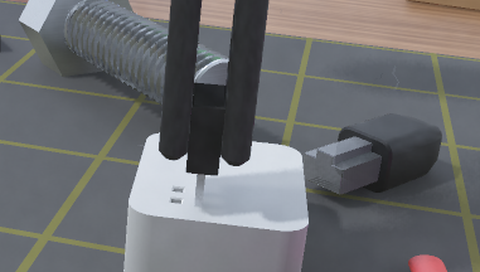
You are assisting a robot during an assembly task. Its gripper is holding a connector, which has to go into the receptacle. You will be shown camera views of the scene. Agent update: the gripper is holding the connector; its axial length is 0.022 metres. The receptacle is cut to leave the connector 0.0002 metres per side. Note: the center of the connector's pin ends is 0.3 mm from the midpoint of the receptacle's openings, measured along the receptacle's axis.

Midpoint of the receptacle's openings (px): (177, 194)
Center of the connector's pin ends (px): (198, 197)
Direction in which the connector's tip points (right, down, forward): [-0.05, 0.90, 0.44]
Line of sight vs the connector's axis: 60.8°
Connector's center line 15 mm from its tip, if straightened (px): (205, 127)
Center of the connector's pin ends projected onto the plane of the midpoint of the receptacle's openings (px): (198, 199)
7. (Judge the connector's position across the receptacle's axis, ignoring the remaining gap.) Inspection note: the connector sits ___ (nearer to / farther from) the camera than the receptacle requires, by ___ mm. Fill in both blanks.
Nearer to, 1 mm
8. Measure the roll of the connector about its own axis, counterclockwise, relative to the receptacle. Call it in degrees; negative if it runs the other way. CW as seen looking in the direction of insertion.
2.0
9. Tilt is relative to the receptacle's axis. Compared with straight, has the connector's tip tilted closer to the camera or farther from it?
Farther from the camera.
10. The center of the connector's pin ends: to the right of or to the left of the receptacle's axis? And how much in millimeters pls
Right, 4 mm
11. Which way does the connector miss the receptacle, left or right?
right
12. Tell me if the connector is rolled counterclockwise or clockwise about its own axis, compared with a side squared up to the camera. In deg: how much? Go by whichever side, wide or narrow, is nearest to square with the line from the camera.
Counterclockwise, 1.2°
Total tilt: 3.2°
